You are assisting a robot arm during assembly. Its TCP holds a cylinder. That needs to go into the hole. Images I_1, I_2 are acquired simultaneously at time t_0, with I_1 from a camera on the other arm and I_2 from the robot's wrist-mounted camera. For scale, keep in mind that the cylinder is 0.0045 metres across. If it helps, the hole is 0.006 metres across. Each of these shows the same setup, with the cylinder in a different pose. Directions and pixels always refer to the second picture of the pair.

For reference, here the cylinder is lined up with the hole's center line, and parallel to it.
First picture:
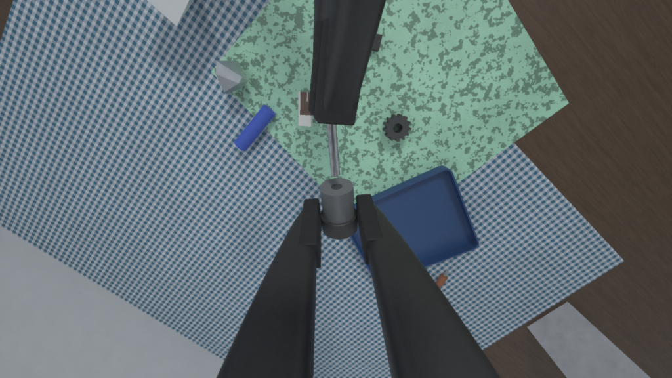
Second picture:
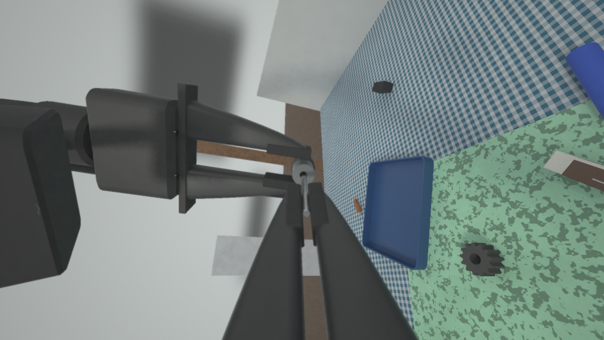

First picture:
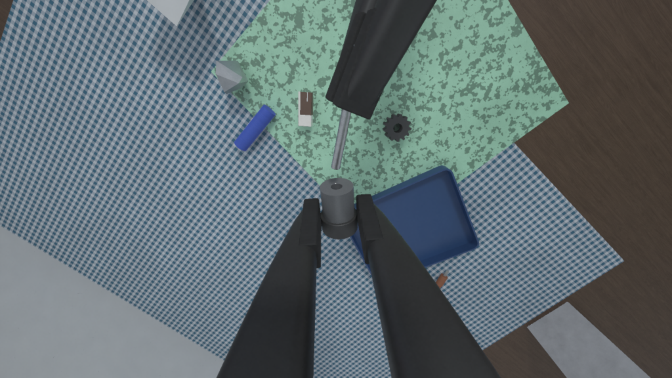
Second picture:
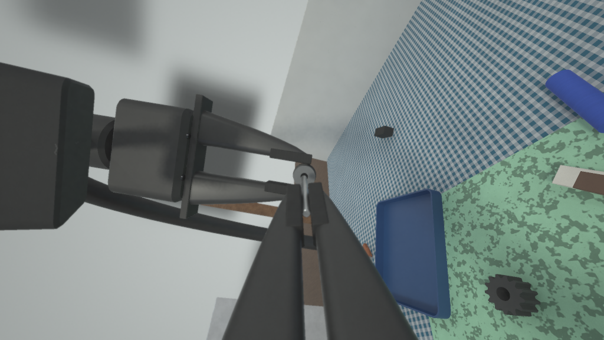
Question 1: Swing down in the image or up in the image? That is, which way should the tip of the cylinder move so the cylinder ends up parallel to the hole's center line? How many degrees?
Down, 15°
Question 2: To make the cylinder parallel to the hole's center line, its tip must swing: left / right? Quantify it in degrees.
Right, 2°
